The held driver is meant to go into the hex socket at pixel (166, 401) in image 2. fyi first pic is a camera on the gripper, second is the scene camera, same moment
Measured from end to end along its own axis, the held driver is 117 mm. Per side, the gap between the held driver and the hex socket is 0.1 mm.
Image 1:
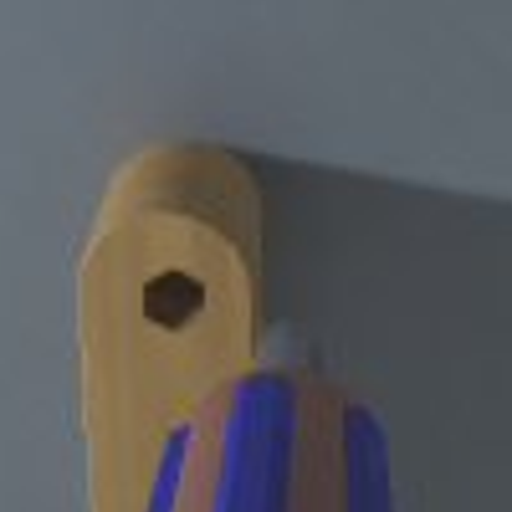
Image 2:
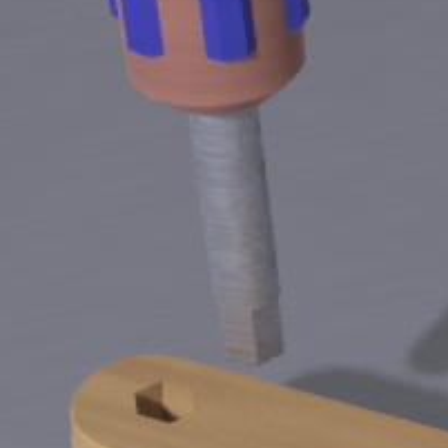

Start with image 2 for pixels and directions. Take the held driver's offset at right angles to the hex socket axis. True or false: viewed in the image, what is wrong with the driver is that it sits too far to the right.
True

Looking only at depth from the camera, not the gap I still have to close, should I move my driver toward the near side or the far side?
Toward the near side.

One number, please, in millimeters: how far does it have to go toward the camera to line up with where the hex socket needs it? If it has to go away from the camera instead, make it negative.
+11.5 mm

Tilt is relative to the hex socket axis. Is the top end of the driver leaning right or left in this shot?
Left.

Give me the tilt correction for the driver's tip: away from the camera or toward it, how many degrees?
Away from the camera, 2.8°

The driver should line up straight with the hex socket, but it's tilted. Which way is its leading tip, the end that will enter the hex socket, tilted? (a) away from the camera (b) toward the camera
b
